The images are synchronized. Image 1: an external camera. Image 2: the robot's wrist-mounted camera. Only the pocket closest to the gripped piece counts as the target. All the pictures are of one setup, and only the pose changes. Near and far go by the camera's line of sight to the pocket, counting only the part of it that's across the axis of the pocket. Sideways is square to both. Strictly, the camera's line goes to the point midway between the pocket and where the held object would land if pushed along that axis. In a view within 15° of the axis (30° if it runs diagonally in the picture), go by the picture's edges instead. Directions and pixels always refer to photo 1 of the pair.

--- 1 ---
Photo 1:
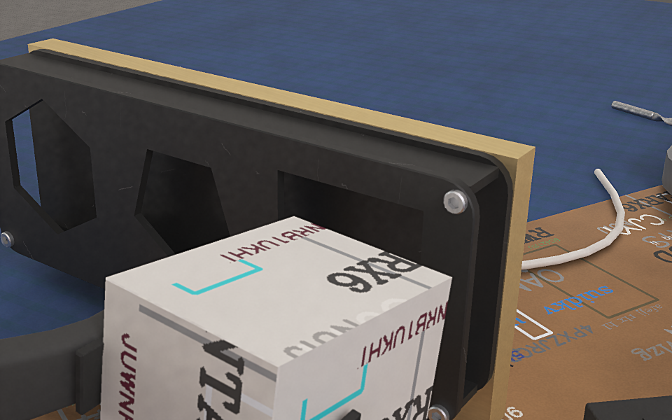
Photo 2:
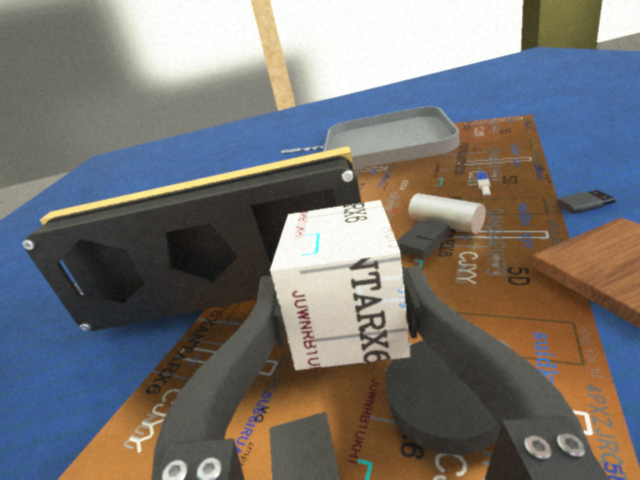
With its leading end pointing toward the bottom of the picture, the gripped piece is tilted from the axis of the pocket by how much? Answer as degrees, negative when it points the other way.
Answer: 7
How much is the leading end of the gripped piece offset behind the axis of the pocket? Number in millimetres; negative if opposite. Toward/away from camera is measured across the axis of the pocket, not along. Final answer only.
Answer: -15.9
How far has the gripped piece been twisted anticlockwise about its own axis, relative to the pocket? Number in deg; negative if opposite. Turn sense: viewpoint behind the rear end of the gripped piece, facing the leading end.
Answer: -2
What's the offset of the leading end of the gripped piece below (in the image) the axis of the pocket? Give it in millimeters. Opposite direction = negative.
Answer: 16.3
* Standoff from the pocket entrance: 28.2 mm

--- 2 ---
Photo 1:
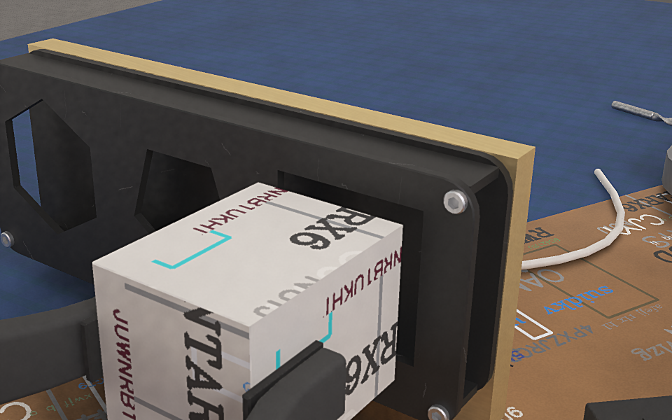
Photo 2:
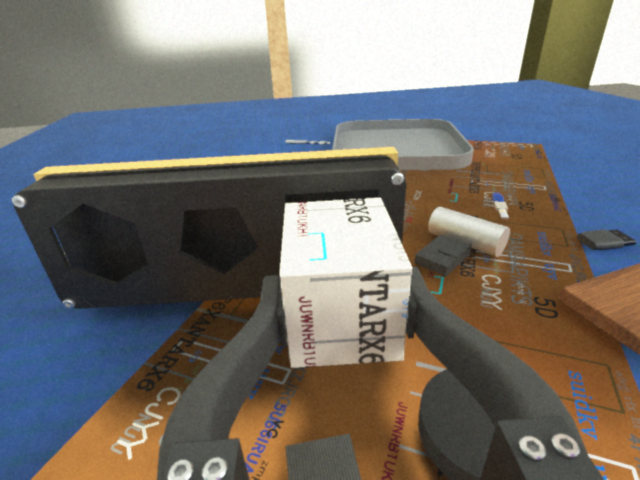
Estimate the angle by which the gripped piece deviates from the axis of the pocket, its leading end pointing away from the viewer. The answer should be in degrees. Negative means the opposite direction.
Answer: 0
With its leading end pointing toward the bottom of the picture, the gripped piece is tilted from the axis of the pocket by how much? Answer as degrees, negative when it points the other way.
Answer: 0
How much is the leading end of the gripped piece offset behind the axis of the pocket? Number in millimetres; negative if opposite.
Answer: 0.0
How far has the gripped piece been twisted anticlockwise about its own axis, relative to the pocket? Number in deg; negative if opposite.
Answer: 0
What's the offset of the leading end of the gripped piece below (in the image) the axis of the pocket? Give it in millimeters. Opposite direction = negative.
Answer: 0.0
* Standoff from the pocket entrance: 9.7 mm

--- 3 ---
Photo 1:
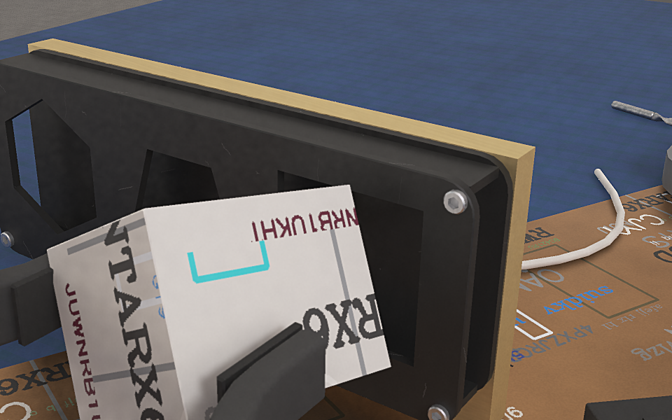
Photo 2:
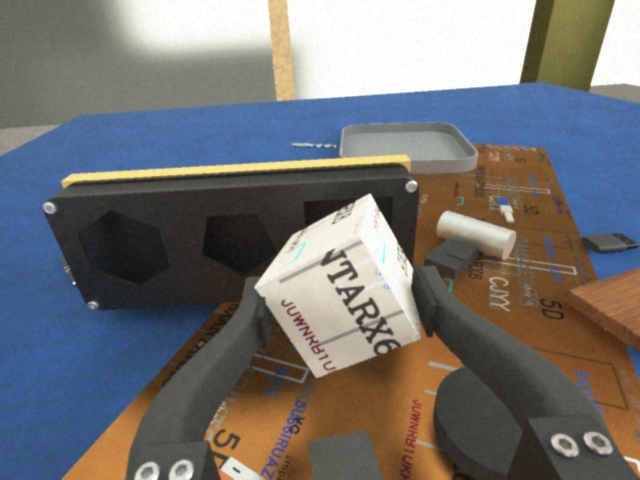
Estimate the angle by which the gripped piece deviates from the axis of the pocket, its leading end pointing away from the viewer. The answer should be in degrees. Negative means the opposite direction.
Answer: -2
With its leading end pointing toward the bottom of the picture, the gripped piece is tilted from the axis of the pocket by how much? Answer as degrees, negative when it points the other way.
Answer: 16
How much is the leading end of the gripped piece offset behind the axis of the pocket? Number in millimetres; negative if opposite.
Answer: -0.6
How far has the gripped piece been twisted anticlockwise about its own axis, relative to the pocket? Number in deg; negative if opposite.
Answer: 29
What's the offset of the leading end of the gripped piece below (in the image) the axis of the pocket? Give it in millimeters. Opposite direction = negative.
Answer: -0.3
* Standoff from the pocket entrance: 17.4 mm

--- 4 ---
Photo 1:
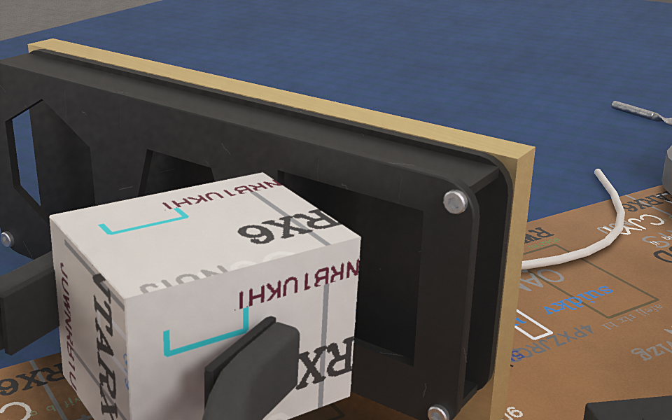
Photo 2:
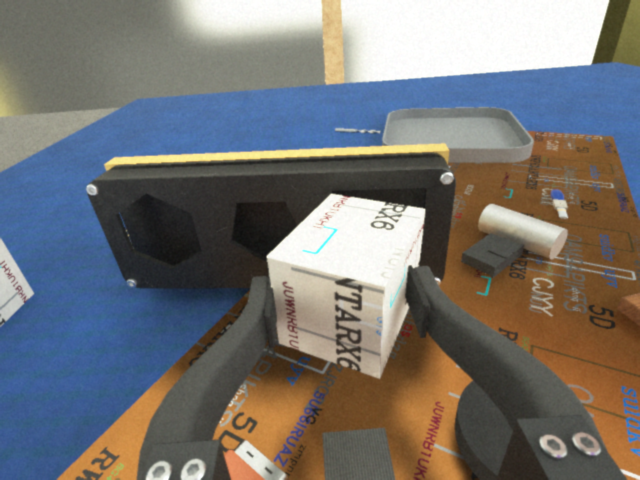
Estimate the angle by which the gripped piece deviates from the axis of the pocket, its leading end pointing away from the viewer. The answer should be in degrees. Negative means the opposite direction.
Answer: -15
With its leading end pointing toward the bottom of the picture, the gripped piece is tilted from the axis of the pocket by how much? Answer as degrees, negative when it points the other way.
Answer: 15
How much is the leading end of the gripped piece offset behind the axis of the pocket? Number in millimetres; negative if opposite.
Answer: 0.9
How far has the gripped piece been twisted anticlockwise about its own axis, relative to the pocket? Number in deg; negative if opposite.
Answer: -1
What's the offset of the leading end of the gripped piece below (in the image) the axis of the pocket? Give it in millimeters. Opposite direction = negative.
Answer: -3.0
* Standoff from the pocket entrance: 16.0 mm
